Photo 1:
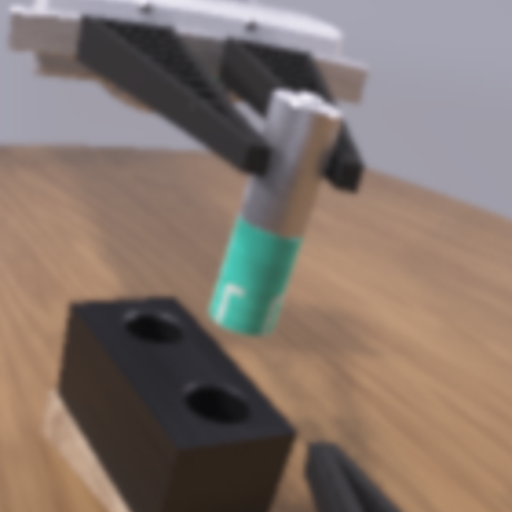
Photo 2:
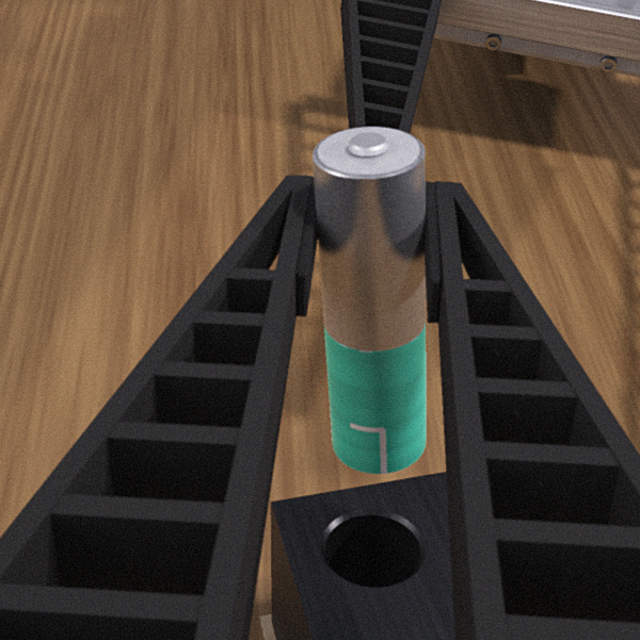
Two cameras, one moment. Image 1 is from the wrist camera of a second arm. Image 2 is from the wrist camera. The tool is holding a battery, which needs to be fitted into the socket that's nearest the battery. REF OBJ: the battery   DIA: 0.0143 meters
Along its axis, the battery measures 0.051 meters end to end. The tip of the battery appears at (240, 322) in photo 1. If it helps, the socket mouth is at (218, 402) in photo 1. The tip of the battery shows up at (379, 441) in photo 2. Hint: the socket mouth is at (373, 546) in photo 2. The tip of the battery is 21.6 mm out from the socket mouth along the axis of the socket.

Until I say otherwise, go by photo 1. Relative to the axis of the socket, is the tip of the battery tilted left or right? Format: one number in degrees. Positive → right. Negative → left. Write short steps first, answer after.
Tip at (240, 322)
50 mm back along its center line: (308, 102)
If it were straight, that would be at (296, 101)
The difference has a component of 11.9 px right
At about 5.15 px/mm, that's 11.9 / 5.15 = 2.3 mm
Its tail end leans asin(2.3 / 50) = 3° that way, so its tip points left
Answer: -3
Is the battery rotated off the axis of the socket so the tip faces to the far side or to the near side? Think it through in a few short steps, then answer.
If it were straight, the battery would be seen about 63° from end-on
It's seen about 68° from end-on
Its tail end leans 68 - 63 = 5° to the far side, so its tip points to the near side
Answer: near side
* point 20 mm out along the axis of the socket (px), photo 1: (238, 328)
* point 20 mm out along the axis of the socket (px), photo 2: (378, 451)
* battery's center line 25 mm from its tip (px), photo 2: (374, 309)
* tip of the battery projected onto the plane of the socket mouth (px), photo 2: (373, 545)
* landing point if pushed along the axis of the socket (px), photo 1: (218, 403)
